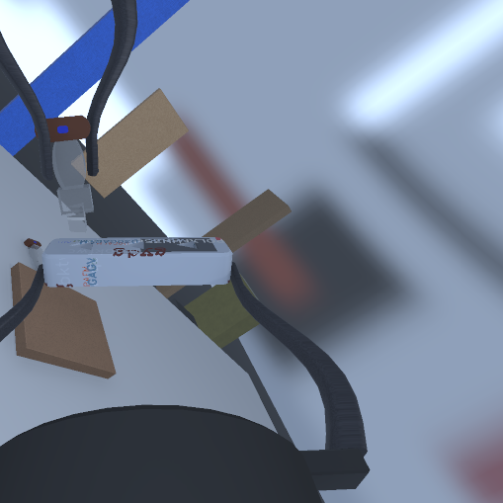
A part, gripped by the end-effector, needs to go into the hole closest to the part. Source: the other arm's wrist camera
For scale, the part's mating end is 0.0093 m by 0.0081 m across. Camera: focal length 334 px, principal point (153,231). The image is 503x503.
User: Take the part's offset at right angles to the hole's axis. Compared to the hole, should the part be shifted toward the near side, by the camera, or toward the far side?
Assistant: Toward the far side, 2.4 mm.
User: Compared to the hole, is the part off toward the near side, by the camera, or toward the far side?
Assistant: Toward the near side, 2.4 mm.
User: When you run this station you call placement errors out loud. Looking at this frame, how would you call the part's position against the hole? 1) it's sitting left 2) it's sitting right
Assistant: 1
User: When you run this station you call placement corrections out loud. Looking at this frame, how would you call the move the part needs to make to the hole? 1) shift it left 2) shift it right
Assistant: 2
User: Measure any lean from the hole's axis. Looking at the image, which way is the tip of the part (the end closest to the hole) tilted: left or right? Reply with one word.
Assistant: right
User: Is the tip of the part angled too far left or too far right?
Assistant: Too far right
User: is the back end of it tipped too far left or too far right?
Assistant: left
